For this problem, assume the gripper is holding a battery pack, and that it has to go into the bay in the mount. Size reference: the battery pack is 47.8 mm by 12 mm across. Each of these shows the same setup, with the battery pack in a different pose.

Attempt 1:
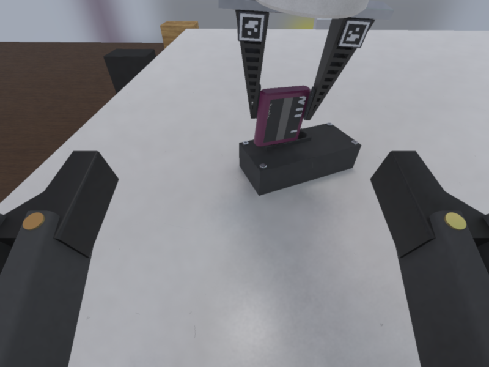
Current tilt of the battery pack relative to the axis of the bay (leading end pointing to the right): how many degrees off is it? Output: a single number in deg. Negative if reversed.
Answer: -5

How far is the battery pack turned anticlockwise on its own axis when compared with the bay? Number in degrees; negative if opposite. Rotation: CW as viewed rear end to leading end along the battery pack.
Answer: +1
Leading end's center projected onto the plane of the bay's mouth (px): [275, 148]
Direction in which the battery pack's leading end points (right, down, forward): [-0.09, 0.72, 0.68]
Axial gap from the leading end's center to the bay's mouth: 8.8 mm

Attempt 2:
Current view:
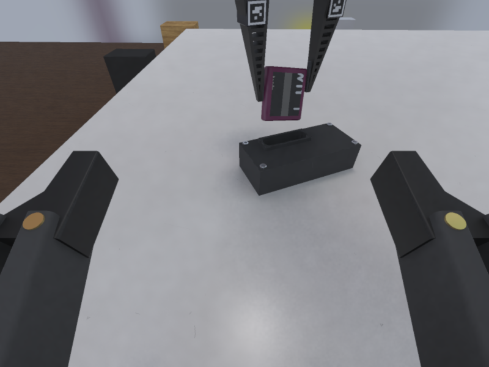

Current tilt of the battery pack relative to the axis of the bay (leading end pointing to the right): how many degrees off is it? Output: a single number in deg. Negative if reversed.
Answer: +1

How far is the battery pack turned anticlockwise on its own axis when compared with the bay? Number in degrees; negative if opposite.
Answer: 0
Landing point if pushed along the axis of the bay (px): [279, 130]
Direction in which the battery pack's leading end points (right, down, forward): [-0.04, 0.92, 0.39]
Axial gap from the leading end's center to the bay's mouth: 13.3 mm

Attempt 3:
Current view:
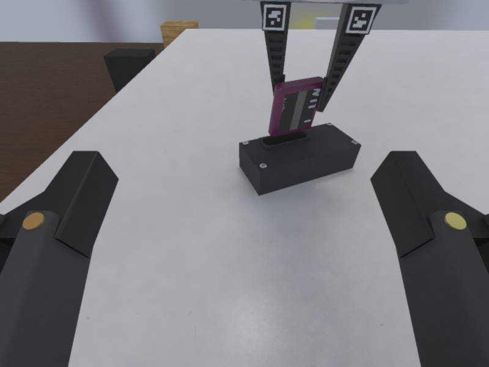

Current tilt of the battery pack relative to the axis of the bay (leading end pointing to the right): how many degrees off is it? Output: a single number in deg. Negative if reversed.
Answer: -5

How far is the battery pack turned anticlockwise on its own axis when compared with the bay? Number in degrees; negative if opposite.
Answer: -1
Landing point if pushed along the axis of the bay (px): [288, 140]
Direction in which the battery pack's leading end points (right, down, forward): [-0.05, 0.62, 0.79]
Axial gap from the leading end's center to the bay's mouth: 12.6 mm

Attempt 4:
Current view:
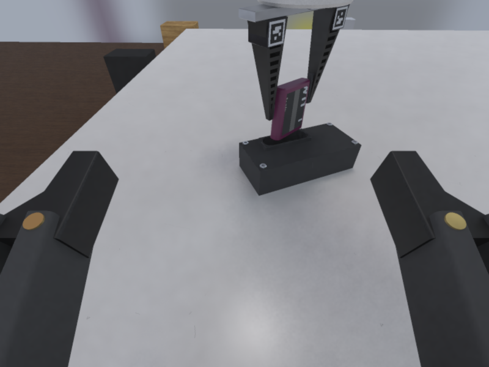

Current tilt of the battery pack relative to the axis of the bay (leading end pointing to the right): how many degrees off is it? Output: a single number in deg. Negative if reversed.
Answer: 0

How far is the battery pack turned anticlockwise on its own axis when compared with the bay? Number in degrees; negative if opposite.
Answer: +24
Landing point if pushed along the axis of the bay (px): [285, 136]
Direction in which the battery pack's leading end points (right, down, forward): [-0.02, 0.78, 0.62]
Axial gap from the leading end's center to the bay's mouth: 4.3 mm

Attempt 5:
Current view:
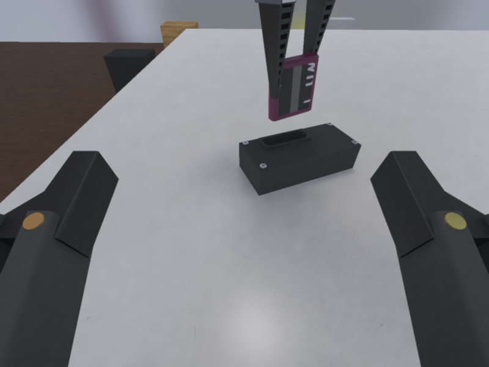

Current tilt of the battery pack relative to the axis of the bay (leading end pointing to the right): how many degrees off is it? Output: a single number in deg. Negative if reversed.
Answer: +3

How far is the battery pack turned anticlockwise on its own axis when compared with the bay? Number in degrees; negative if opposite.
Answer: +3
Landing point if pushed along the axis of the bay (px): [286, 138]
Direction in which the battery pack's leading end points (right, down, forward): [0.06, 0.73, 0.68]
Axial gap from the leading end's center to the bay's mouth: 28.2 mm

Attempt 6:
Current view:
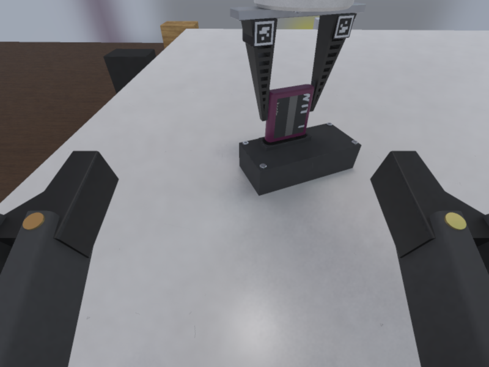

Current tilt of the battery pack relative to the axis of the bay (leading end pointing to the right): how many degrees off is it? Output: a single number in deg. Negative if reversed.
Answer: 0

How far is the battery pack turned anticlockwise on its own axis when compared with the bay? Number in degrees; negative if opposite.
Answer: 0
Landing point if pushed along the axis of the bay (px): [285, 137]
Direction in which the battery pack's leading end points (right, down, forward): [0.00, 0.74, 0.67]
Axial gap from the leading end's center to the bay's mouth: 0.8 mm

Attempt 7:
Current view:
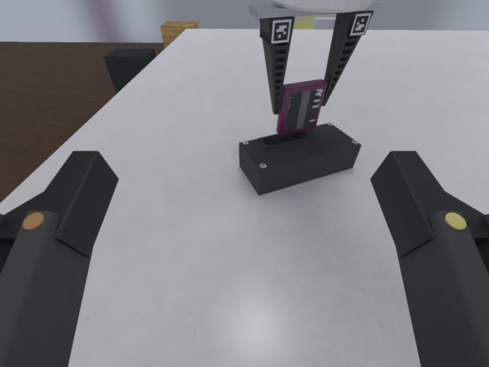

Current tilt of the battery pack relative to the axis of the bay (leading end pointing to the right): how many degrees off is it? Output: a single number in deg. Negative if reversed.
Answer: -1

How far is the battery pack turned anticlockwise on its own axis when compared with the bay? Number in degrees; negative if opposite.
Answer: -3
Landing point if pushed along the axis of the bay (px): [295, 131]
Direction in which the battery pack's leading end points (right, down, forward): [-0.01, 0.70, 0.72]
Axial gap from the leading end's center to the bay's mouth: 2.2 mm

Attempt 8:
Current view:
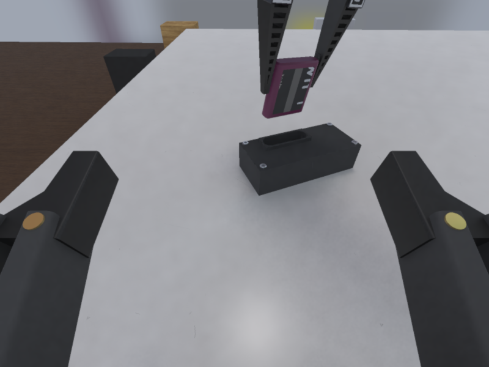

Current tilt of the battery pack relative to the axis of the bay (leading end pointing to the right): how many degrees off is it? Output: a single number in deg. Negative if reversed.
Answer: -8

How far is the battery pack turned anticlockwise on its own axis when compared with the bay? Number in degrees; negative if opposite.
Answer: +8
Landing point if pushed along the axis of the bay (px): [279, 136]
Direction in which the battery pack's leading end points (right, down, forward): [-0.14, 0.68, 0.72]
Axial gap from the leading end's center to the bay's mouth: 26.9 mm
